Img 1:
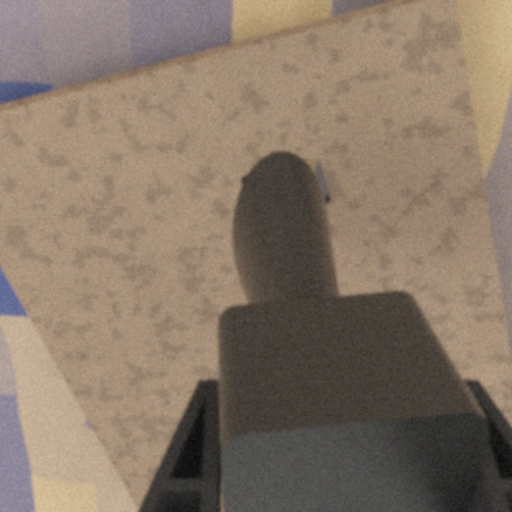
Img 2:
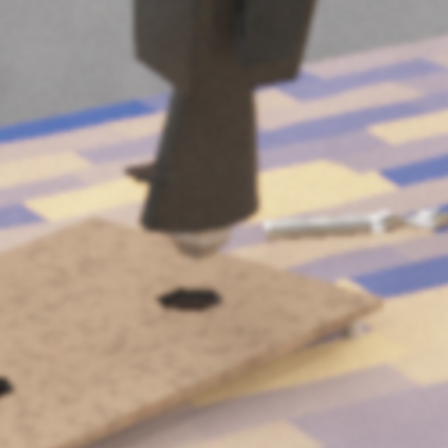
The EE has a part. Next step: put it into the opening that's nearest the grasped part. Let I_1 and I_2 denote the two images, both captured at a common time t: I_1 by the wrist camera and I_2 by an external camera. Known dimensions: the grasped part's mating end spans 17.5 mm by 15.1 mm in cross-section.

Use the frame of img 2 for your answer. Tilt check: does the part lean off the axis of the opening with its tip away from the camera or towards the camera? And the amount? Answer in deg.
away, 7 degrees
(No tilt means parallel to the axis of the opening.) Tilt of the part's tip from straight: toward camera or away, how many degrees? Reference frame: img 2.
Away, 7°
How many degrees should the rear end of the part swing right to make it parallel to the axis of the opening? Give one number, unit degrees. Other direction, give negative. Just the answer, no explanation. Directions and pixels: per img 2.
-6
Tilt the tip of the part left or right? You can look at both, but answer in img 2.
Right
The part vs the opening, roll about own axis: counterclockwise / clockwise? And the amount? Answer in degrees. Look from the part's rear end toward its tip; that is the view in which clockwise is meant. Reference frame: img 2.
clockwise, 15 degrees
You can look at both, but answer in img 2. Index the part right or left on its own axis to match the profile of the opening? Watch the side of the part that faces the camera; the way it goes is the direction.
right
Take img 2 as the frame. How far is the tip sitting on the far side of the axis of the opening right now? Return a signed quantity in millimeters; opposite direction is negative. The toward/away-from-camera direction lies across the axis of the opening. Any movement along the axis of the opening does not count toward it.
4
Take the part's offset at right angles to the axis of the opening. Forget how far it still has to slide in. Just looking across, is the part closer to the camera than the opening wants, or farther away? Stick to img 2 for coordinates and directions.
farther away
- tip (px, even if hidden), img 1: (272, 208)
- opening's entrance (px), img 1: (285, 190)
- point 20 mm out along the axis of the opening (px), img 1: (284, 253)
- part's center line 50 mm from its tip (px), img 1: (318, 391)
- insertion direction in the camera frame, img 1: [0.04, -0.71, 0.70]
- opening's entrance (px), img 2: (189, 299)
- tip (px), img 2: (196, 251)
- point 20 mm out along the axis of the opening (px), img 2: (188, 221)
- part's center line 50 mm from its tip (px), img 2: (217, 56)
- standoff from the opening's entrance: 11 mm
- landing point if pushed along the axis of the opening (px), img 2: (196, 293)
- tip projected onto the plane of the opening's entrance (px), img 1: (274, 174)
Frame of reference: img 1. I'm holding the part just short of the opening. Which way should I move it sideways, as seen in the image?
Right.
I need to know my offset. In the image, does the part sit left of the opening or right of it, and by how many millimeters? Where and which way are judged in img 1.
Left of it, 2 mm
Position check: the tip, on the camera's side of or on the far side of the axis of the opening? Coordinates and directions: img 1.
camera's side
